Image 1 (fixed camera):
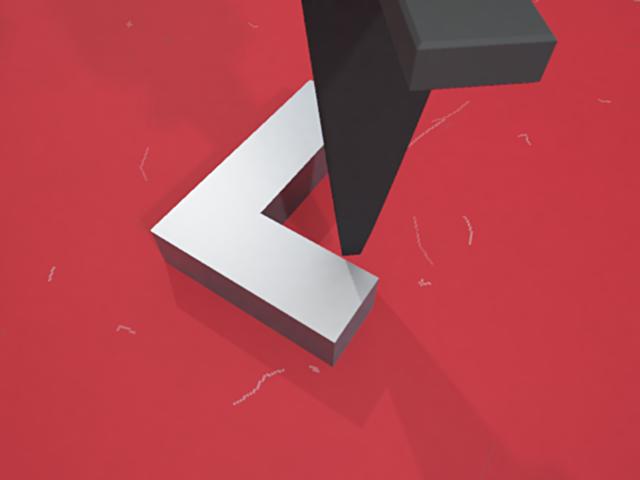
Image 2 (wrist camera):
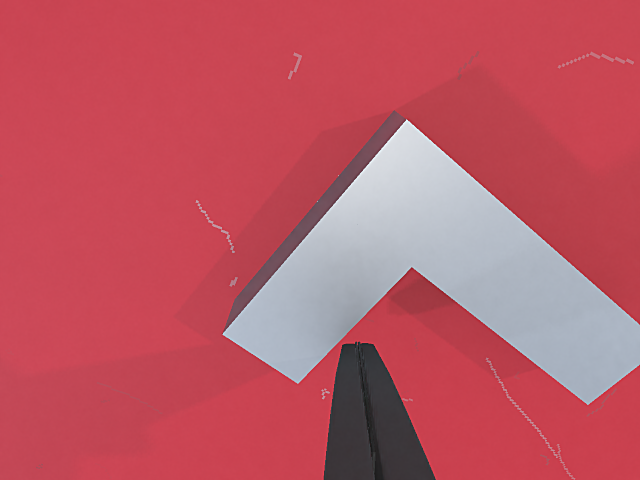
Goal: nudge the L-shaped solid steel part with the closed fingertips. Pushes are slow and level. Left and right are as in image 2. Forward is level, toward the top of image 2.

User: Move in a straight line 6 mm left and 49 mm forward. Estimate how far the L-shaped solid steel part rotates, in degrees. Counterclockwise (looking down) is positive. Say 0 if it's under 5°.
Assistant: -41

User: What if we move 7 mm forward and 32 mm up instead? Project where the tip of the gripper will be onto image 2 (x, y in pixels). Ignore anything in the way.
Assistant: (368, 409)
